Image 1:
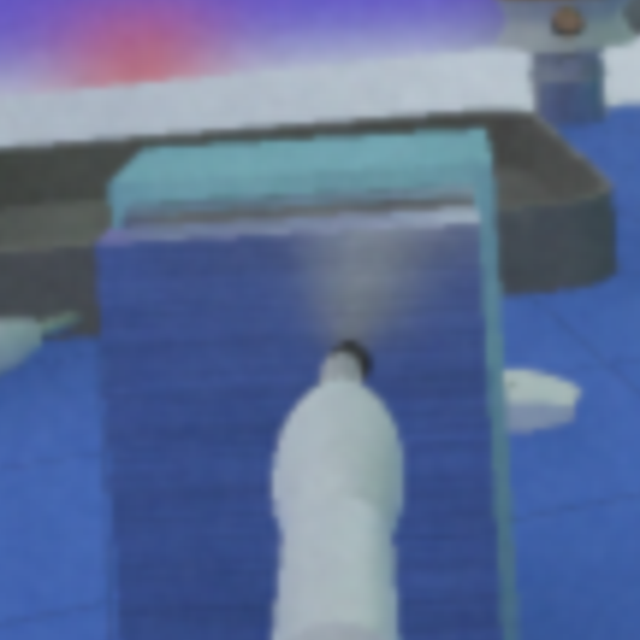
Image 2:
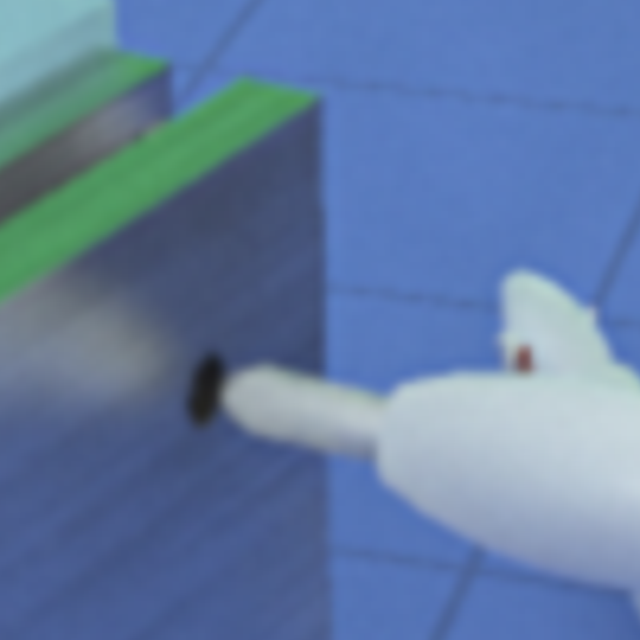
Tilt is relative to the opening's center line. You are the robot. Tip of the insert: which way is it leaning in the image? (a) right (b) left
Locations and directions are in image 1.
b

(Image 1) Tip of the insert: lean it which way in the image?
Right
